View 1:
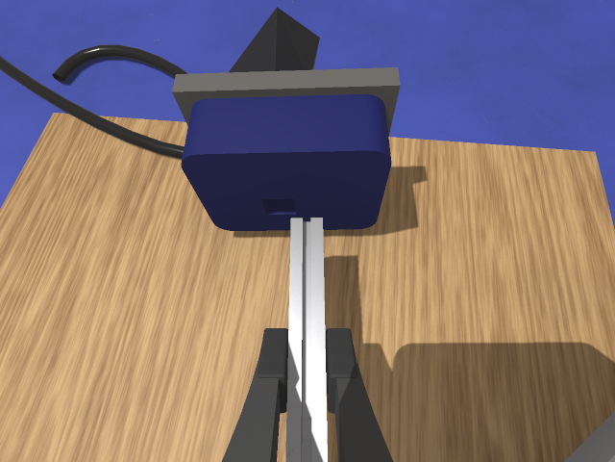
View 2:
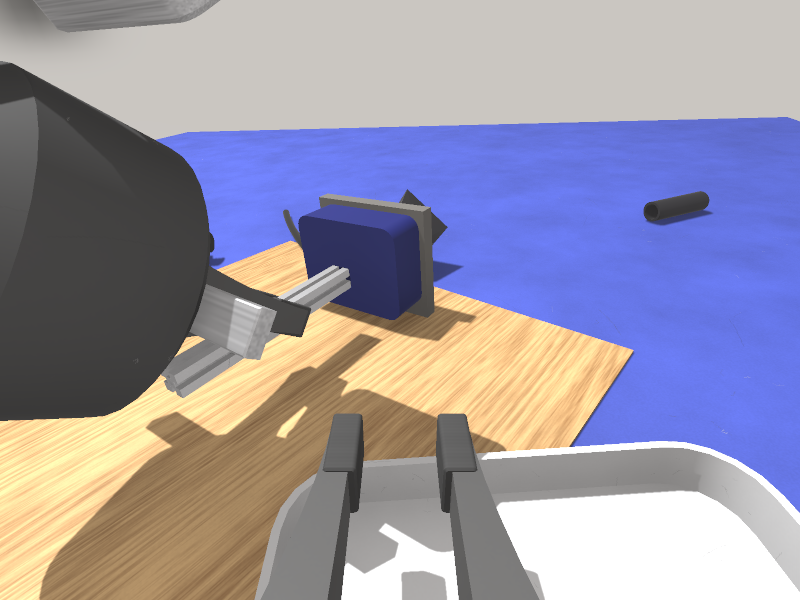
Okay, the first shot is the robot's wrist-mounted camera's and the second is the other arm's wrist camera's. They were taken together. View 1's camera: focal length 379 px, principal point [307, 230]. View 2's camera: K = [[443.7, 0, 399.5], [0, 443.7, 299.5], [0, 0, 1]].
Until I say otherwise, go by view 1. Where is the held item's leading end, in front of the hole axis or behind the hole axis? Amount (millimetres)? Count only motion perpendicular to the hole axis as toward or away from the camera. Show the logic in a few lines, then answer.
View 1: tip at [307, 225], hole at [279, 207]
View 2: tip at [342, 276], hole at [342, 276]
Let g be the gap along the axis, d the offset away from view 1's camera, and s the offset to the right in view 1
s ≈ 9.6 mm
In view 1 it looks 5.4 mm out along the axis: 0.87 g + 0.49 d - 0.02 s = 5.4
In view 2 it looks -0.1 mm across the axis (down is positive): 0.78 d + 0.63 s = -0.1
Solving: g = 10.9 mm, d = -7.9 mm
=> in front, 7.9 mm

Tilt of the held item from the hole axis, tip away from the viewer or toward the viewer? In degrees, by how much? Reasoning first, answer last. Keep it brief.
If it were straight, the held item would be seen about 63° from end-on
It's seen about 63° from end-on
Its tail end leans 63 - 63 = 0°
=> 0°

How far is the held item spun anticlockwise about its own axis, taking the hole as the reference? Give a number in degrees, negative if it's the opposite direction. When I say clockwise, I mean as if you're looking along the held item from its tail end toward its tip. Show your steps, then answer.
Across its tip, its midline runs from [292, 225] to [322, 224]
Matched to the hole, that would run from [292, 225] to [322, 224]
So it's rolled about 0°
=> 0

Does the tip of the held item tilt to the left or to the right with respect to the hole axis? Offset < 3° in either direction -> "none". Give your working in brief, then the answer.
Tip at [307, 225]
50 mm back along its center line: [307, 392]
If it were straight, that would be at [306, 392]
The difference has a component of 1.2 px to the right
At about 3.75 px/mm, that's 1.2 / 3.75 = 0.3 mm
Its tail end leans asin(0.3 / 50) = 0° that way
=> none
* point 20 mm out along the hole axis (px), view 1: [277, 259]
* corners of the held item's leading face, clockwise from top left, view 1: [290, 218], [322, 217], [323, 231], [293, 232]
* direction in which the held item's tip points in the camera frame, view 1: [0.00, -0.90, 0.44]
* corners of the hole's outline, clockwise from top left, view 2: [333, 265], [349, 268], [351, 287], [336, 283]
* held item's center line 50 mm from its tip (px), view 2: [263, 324]
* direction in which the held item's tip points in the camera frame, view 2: [0.55, -0.44, 0.71]
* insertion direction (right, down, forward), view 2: [0.56, -0.43, 0.71]
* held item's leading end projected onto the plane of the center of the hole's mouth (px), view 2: [355, 267]
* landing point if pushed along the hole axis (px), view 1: [307, 196]
